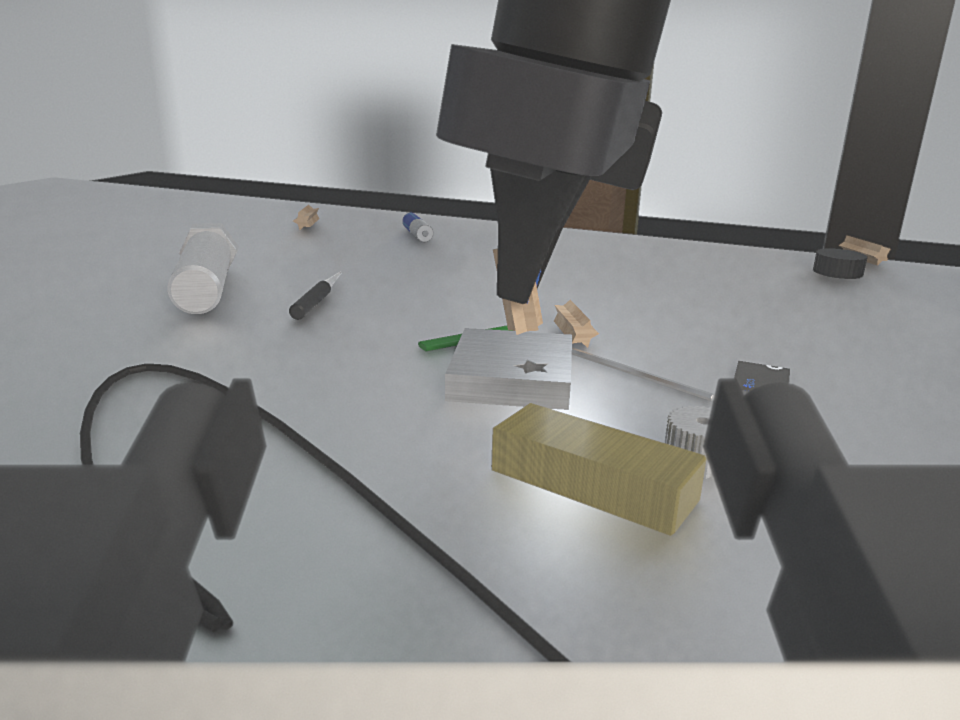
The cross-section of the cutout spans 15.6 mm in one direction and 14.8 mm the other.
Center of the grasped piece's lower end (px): (526, 328)
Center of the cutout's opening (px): (532, 366)
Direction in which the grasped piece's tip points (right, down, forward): [0.19, 0.92, 0.33]
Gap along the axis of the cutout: 18.7 mm
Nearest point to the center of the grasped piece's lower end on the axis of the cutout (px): (534, 326)
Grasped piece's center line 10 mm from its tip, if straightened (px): (527, 305)
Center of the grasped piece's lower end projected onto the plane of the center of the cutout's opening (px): (524, 369)
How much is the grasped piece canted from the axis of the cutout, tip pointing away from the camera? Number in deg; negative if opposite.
-1
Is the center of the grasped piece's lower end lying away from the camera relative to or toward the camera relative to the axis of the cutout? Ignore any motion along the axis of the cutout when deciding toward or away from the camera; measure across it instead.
Toward
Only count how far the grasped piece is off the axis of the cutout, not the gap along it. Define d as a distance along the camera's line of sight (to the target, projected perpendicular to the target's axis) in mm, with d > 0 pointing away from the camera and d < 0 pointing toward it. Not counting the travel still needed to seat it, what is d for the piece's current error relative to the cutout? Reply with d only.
-2.9
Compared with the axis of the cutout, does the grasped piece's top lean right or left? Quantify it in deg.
Left, 13°
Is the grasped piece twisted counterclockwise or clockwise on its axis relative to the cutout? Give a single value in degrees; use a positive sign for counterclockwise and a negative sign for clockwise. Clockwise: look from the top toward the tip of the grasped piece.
-9
